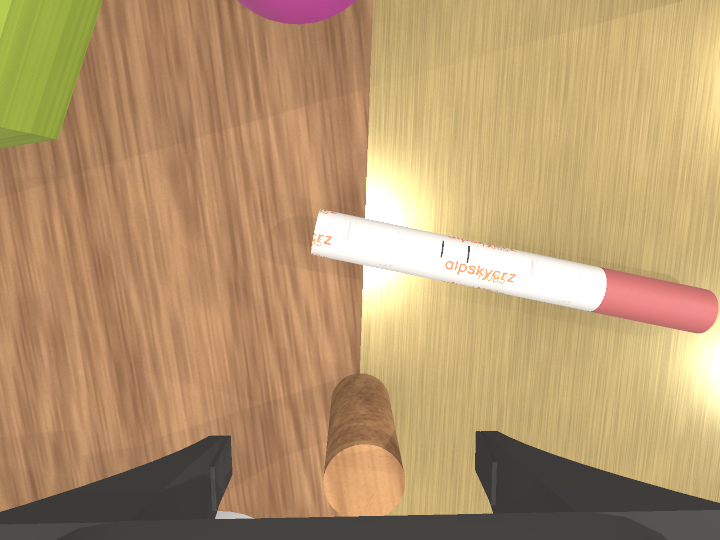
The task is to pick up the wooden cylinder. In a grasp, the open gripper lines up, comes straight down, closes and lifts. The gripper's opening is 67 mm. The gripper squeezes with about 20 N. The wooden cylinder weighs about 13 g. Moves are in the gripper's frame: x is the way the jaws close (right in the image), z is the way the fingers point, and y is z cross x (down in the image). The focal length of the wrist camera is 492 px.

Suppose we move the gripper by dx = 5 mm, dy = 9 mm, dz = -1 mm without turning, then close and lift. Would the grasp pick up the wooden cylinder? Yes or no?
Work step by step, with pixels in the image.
Open fingertips: (251, 487) and (494, 482)
Their height above the table: 52 mm
Way in: clear.
The fingers overlap it by 3 mm from their tips.
Width at the pads: 21 mm
Once gripped, the pads press on it head-on.
Weight: about 13 g
Center of mass: (361, 435), 2 mm horizontally from the middle of where it's gripped
The pads can hold that.
Answer: Yes

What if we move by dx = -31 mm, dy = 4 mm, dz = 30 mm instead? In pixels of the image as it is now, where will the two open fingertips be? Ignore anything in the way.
(162, 421) and (362, 418)
